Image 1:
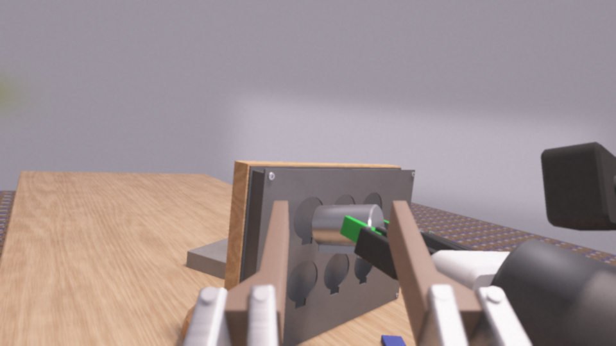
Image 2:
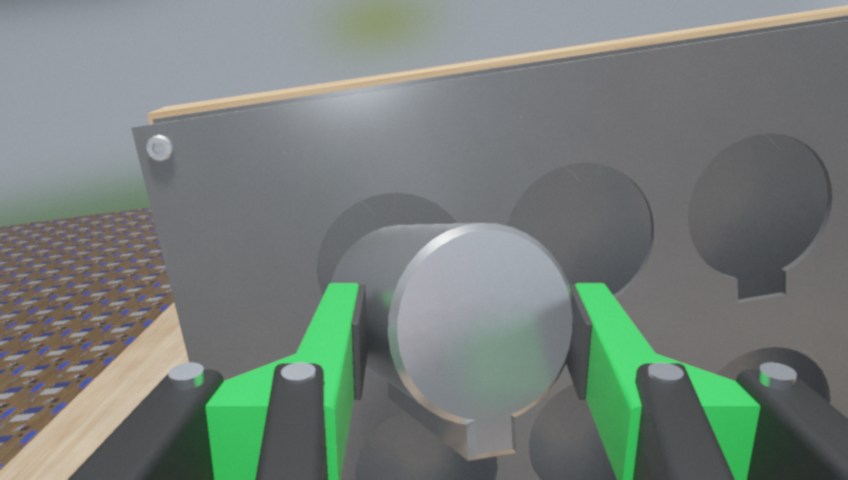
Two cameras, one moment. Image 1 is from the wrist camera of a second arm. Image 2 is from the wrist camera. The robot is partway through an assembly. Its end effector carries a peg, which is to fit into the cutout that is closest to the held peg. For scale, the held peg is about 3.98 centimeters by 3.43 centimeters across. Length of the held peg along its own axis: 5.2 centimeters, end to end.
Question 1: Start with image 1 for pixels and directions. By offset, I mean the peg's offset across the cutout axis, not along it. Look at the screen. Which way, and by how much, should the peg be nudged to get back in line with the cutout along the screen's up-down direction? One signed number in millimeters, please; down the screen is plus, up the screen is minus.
-3 mm
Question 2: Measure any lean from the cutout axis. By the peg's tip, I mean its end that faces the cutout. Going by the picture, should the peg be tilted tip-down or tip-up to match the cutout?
tip-up
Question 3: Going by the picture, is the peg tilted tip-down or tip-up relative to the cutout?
tip-down
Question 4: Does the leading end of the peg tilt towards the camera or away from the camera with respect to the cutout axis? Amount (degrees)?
11 degrees towards
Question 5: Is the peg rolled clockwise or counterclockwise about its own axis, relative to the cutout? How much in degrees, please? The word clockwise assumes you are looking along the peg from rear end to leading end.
8 degrees clockwise
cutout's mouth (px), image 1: (309, 218)
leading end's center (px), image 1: (320, 225)
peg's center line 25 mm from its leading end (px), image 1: (346, 225)
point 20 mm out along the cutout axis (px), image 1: (326, 223)
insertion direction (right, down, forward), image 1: [-0.70, -0.14, 0.70]
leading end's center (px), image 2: (400, 298)
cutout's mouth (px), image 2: (394, 268)
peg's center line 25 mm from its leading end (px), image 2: (435, 309)
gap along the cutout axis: 14 mm
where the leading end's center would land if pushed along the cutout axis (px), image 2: (396, 280)
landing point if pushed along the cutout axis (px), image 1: (309, 221)
